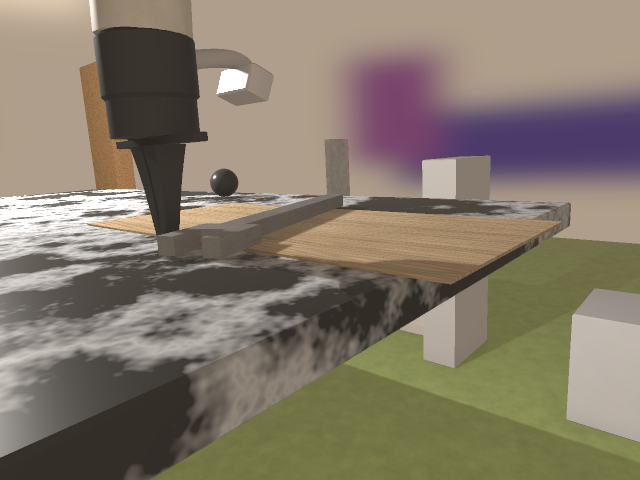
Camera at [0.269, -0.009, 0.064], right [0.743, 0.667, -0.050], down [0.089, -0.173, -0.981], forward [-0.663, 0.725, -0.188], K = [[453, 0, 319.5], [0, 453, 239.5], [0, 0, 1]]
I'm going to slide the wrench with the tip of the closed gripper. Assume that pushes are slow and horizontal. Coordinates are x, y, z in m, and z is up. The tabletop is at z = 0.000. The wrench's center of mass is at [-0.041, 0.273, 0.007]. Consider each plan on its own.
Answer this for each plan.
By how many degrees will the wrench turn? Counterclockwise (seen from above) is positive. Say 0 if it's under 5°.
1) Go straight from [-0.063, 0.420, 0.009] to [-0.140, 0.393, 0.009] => 20
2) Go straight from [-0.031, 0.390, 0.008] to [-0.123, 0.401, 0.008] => 15
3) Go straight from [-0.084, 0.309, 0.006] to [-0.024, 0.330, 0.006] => -23
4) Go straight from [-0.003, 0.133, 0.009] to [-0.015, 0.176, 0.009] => 0
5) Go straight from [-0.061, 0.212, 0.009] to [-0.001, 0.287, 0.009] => 23
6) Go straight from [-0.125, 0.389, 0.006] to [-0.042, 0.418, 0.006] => -19
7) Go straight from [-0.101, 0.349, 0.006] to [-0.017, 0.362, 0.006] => -26
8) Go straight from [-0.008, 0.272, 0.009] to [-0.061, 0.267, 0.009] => -14
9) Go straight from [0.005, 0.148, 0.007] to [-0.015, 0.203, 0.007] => 0
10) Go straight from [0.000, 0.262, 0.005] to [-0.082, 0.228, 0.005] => -27
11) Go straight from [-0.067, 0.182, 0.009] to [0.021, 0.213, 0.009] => 25
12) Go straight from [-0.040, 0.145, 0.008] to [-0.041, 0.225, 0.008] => 0
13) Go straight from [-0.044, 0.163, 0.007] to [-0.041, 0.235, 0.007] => 0
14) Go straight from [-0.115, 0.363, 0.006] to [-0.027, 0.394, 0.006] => -23
